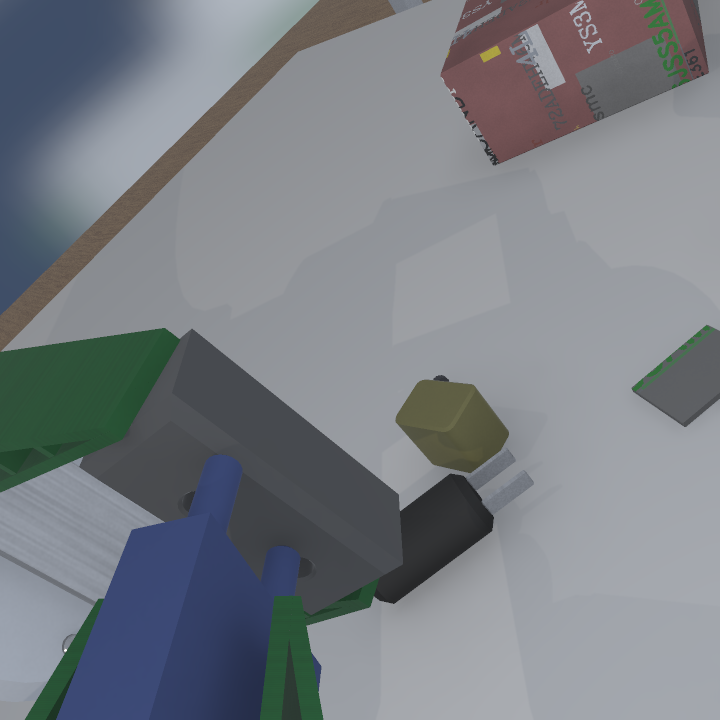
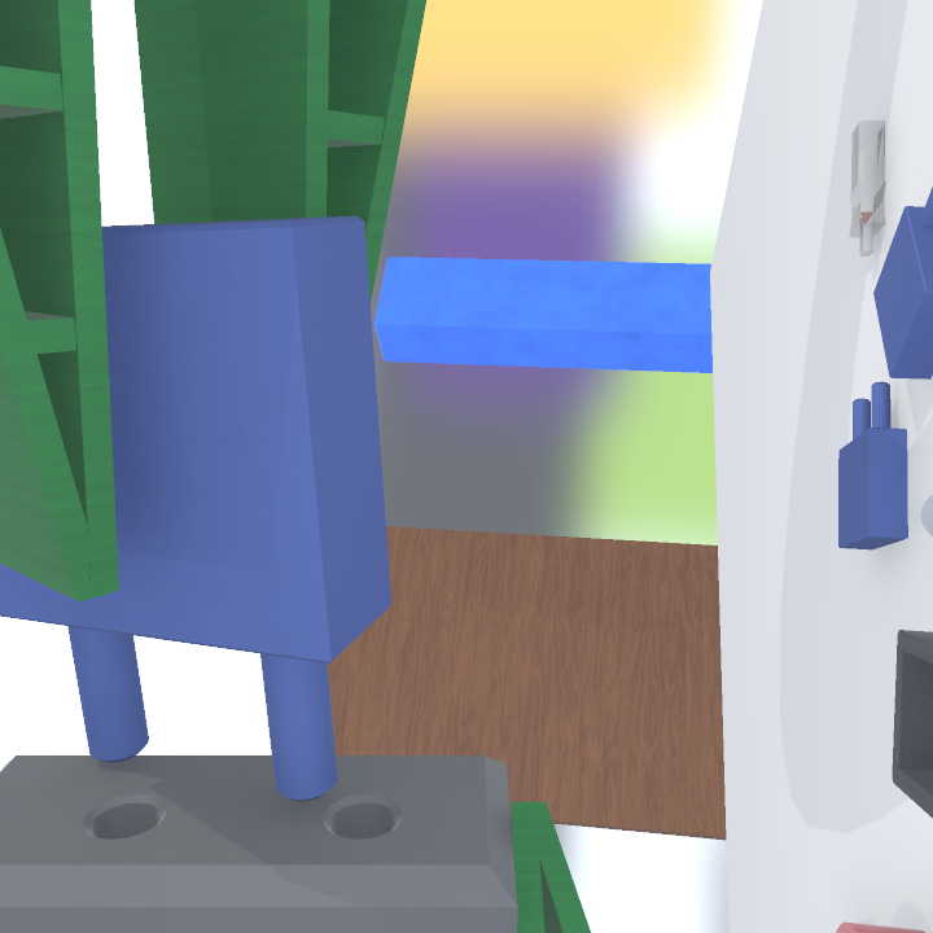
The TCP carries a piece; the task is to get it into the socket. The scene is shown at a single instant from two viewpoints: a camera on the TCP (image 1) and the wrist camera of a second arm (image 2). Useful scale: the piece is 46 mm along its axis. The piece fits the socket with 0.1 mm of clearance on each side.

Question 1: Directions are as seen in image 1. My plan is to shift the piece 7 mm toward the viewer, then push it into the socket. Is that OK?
Not yet. That move goes the wrong way. Swing the piece's back end 4° to the right, pivoting on its leading end. Roll it 21° anticlockwise, as seen from its back end. Shift the piece 7 mm away from the viewer. Then push it straight in.
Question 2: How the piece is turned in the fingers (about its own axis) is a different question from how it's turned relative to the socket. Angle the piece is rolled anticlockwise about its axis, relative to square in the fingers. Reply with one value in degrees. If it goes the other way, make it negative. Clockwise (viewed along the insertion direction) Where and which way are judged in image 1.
19
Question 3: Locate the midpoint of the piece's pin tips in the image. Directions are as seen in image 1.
(255, 511)
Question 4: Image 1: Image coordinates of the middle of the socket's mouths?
(250, 539)
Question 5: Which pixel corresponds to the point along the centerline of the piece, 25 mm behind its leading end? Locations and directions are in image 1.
(216, 677)
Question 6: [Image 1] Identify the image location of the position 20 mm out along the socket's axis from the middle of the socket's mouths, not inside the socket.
(232, 664)
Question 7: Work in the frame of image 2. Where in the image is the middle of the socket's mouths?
(244, 815)
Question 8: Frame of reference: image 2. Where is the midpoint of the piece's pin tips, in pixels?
(210, 767)
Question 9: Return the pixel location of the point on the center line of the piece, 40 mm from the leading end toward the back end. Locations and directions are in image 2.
(148, 307)
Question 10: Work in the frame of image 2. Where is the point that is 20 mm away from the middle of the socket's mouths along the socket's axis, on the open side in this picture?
(231, 583)
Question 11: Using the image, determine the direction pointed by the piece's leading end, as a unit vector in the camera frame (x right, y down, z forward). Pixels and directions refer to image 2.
[0.04, 0.96, 0.27]
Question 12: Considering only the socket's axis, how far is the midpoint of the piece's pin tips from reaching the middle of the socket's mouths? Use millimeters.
1 mm
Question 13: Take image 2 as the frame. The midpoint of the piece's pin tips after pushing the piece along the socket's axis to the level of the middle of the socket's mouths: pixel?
(210, 777)
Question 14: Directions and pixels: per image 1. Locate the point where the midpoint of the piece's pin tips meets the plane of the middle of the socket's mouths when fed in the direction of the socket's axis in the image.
(256, 506)
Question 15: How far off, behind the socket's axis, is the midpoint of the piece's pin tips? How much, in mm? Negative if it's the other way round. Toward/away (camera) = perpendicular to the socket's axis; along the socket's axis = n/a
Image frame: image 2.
7
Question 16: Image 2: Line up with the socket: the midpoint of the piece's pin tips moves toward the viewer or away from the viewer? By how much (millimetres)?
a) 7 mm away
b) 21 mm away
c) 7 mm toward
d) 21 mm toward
c
